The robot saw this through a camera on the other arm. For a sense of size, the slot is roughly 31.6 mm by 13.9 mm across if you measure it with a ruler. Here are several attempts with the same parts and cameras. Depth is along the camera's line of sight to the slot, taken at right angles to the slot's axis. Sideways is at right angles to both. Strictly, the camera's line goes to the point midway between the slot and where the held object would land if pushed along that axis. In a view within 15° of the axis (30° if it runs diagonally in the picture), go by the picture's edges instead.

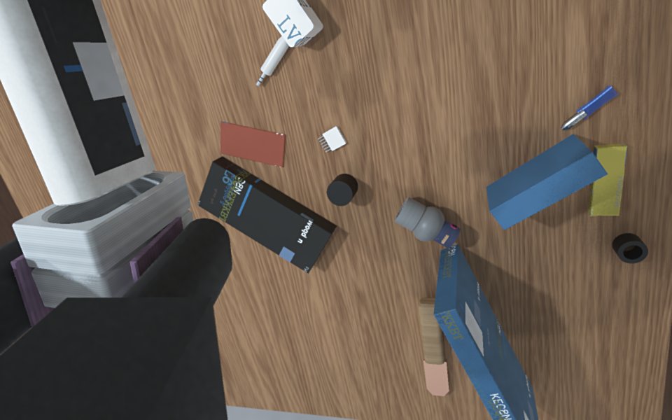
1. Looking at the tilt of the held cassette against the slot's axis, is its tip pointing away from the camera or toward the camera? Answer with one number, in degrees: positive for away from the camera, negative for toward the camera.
-8
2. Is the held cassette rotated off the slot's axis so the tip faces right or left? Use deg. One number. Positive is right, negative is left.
5
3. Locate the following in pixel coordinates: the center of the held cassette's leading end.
[110, 185]
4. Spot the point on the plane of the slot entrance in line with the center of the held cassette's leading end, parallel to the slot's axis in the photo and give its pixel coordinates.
[112, 190]

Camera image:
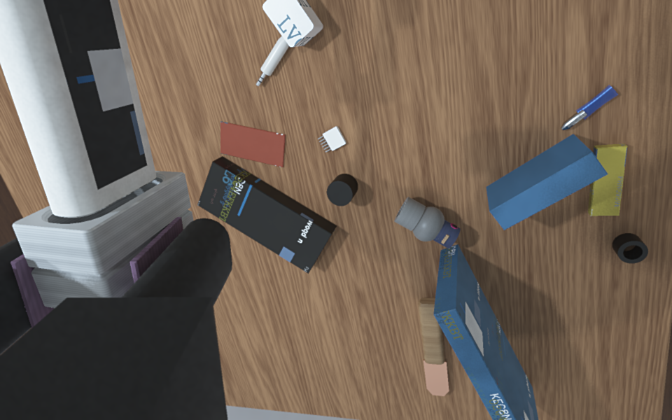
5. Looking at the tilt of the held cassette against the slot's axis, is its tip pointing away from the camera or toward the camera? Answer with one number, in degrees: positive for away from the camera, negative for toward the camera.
0
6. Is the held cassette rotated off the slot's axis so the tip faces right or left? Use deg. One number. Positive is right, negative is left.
0
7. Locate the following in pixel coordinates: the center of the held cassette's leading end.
[110, 193]
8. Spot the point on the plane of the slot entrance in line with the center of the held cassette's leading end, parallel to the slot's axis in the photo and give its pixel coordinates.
[110, 194]

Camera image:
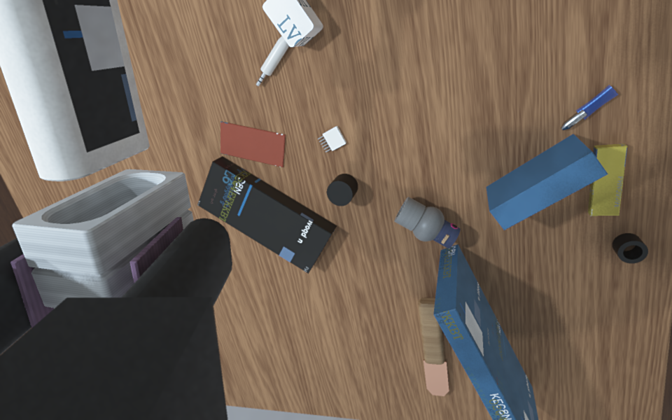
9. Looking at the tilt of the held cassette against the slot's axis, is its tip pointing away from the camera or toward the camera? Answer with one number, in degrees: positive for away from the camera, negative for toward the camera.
0
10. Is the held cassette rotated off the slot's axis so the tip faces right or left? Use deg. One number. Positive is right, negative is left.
0
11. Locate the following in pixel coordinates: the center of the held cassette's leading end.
[101, 160]
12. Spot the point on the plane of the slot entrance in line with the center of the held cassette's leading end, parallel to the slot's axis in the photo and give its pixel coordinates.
[110, 194]

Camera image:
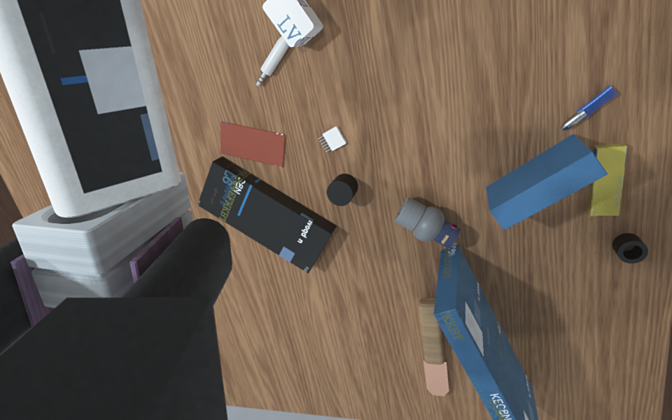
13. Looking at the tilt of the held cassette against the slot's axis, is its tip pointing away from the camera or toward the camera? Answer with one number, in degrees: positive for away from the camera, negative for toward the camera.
0
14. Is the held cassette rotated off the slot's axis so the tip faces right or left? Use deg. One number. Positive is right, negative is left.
2
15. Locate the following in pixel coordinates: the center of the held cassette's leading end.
[122, 195]
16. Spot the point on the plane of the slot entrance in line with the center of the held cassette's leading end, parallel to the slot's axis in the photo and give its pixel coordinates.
[123, 197]

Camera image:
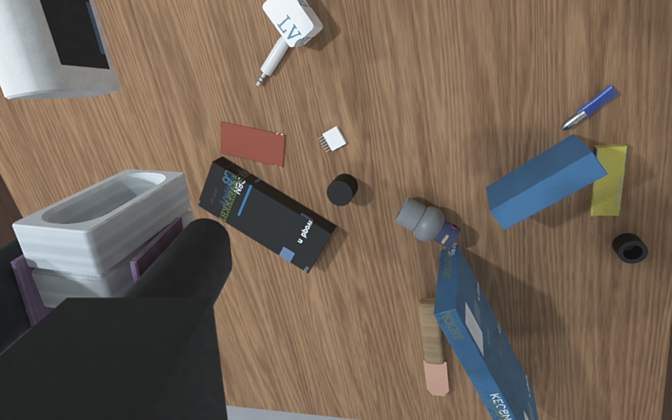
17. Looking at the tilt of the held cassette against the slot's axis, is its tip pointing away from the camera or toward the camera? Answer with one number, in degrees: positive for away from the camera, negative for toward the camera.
-11
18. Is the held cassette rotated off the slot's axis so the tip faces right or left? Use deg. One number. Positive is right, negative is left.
2
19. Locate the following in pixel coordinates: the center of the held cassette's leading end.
[71, 94]
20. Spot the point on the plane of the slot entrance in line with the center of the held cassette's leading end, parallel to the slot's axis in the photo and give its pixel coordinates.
[101, 199]

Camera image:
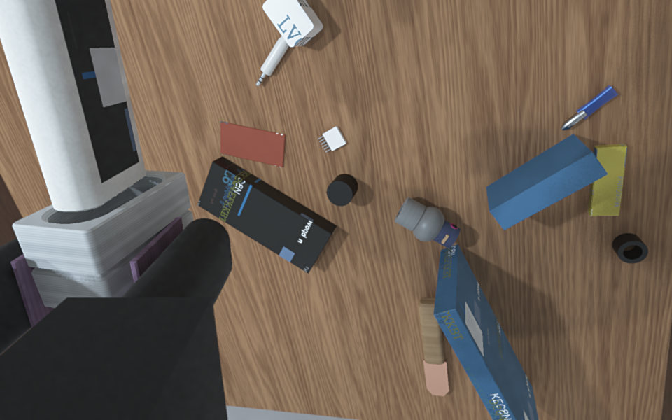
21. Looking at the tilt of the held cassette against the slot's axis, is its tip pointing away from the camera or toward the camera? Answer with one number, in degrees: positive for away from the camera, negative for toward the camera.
-1
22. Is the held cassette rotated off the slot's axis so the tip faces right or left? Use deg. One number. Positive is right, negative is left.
-1
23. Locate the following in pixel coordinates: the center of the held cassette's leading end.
[105, 190]
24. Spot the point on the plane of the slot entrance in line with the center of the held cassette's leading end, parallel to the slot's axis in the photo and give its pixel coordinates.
[105, 192]

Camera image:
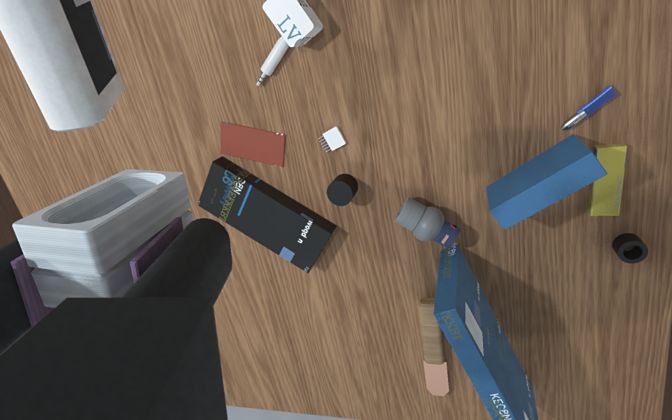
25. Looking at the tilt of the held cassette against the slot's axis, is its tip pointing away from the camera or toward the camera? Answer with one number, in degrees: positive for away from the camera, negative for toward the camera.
8
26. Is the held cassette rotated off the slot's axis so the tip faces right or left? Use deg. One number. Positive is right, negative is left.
7
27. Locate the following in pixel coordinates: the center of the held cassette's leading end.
[91, 107]
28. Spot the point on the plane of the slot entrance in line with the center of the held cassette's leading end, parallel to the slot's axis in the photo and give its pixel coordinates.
[114, 191]
